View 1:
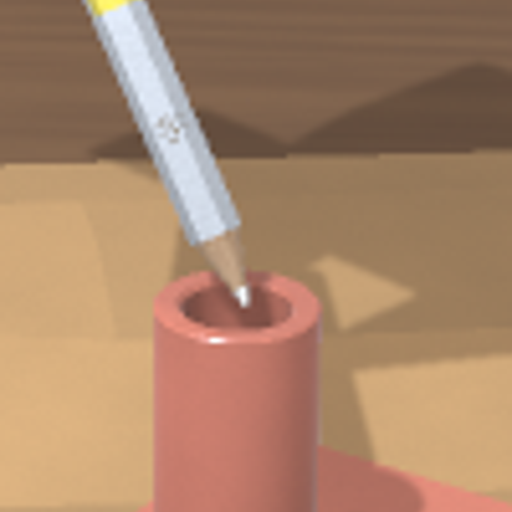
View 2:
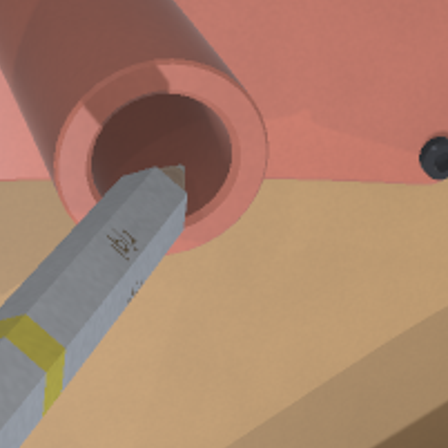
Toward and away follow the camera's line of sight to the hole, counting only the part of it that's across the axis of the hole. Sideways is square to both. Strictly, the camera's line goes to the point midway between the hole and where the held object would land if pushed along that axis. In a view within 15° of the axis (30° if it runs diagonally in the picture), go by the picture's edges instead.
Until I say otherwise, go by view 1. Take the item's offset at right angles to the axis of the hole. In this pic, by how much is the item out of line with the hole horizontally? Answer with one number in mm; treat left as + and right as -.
-1.3 mm
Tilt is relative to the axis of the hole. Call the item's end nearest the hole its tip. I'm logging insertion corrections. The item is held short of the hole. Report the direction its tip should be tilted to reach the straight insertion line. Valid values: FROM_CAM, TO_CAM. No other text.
FROM_CAM
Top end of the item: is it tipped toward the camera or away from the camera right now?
away
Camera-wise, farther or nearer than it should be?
Nearer
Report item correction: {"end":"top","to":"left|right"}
{"end":"top","to":"right"}
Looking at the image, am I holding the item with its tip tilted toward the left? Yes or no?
No
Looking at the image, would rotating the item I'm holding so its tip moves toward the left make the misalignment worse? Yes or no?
No
